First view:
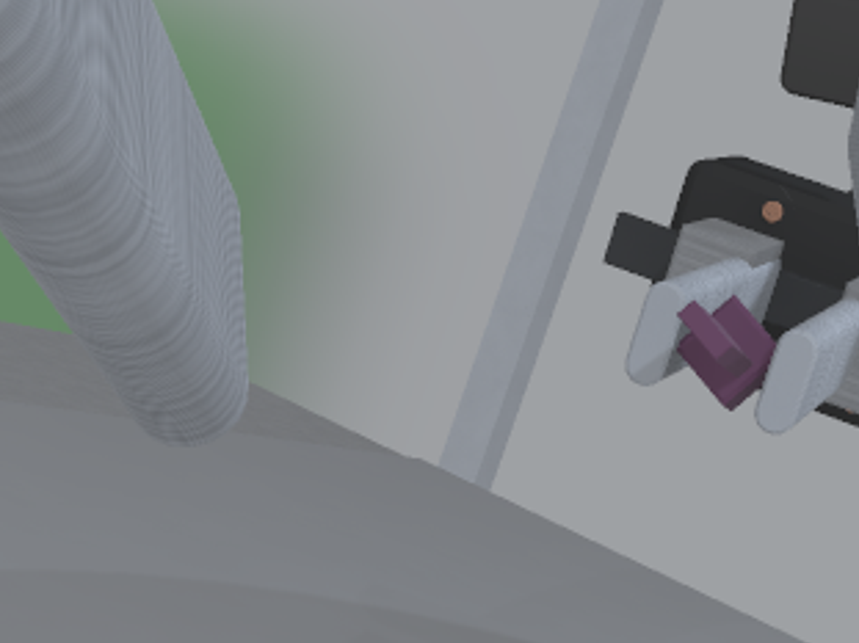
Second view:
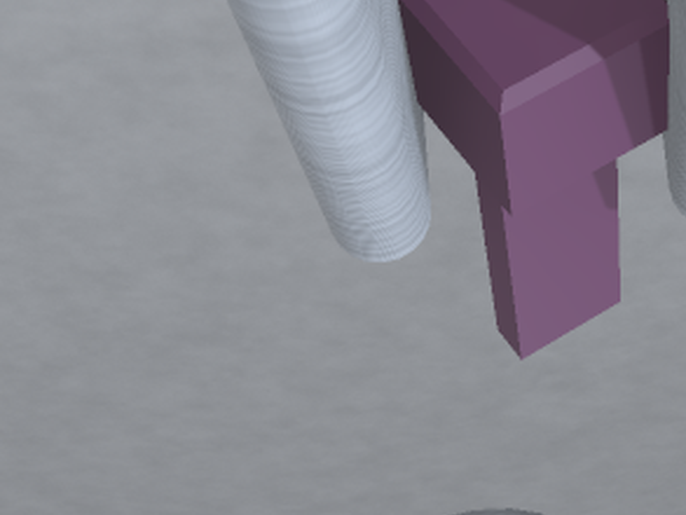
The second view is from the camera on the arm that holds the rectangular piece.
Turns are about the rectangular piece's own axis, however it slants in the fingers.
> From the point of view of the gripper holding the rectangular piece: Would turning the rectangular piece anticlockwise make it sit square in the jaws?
no
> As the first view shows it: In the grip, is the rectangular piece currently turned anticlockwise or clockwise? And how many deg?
clockwise, 29.1 degrees
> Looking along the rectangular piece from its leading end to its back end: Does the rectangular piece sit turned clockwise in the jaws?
yes
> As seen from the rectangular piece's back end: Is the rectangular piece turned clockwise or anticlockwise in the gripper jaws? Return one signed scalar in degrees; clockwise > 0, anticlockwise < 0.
-29.1
